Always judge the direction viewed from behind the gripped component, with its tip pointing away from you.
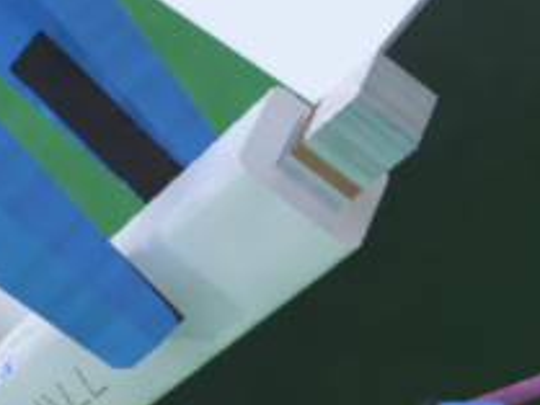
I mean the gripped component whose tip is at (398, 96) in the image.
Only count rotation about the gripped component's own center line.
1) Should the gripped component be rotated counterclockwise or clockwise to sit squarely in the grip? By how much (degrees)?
counterclockwise, 12 deg

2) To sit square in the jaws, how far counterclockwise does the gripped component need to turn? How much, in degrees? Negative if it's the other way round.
12
